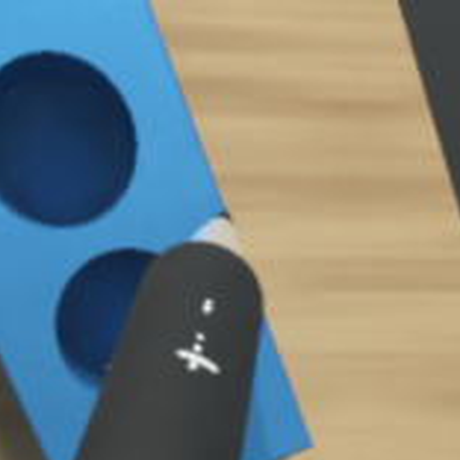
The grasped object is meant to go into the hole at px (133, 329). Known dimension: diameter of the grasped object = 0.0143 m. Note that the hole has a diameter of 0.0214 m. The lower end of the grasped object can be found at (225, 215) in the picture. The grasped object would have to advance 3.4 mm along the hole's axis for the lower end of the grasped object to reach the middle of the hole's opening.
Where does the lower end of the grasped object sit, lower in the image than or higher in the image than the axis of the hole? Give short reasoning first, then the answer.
Leading end at (225, 215), hole at (133, 329)
Gap along the axis ≈ 3.4 mm
Pushed straight in, it lands at (222, 215)
Its miss has a component of 113.4 px toward the top of the picture
Scale that way ≈ 7.7 px/mm
Offset = 113.4 / 7.7 = 14.7 mm
=> Higher
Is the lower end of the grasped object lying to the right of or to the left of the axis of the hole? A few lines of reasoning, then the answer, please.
Leading end at (225, 215), hole at (133, 329)
Gap along the axis ≈ 3.4 mm
Pushed straight in, it lands at (222, 215)
Its miss has a component of 93.7 px to the right
Scale that way ≈ 7.29 px/mm
Offset = 93.7 / 7.29 = 12.9 mm
=> Right
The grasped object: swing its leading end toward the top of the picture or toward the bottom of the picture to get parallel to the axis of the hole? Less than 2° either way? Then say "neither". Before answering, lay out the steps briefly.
Leading end at (225, 215)
50 mm back along its center line: (184, 369)
If it were straight, that would be at (282, 218)
The difference has a component of 151.2 px toward the bottom of the picture
At about 10.57 px/mm, that's 151.2 / 10.57 = 14.3 mm
Its tail end leans asin(14.3 / 50) = 17° that way, so its leading end points toward the top of the picture
=> Down
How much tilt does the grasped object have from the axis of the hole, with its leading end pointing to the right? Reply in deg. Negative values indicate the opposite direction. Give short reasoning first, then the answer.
Leading end at (225, 215)
50 mm back along its center line: (184, 369)
If it were straight, that would be at (282, 218)
The difference has a component of 98.3 px to the left
At about 10.0 px/mm, that's 98.3 / 10.0 = 9.8 mm
Its tail end leans asin(9.8 / 50) = 11° that way, so its leading end points to the right
=> 11
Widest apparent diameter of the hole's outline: 162 px
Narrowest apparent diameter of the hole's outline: 153 px
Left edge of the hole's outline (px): (55, 331)
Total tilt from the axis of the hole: 20°
